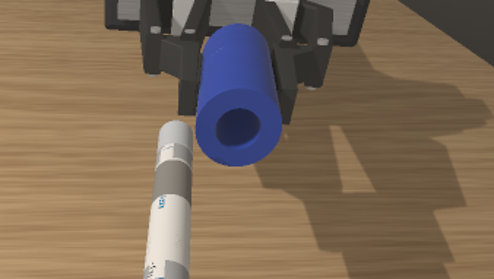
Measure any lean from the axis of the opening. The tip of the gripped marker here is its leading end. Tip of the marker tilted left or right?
Left
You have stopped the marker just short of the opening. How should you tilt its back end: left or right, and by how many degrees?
Left, 2°
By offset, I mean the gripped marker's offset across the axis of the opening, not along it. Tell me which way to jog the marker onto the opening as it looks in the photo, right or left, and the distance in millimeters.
Right, 21 millimeters
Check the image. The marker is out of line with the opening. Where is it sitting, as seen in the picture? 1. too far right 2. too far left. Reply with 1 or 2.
2
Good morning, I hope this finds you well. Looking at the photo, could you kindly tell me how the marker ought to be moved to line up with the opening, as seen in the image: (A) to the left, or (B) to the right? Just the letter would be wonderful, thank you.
B
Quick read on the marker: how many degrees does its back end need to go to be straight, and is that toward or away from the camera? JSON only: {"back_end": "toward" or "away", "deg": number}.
{"back_end": "toward", "deg": 6}
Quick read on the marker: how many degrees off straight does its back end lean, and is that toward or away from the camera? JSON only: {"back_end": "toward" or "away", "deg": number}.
{"back_end": "away", "deg": 6}
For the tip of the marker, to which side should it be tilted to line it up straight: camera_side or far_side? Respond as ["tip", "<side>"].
["tip", "far_side"]
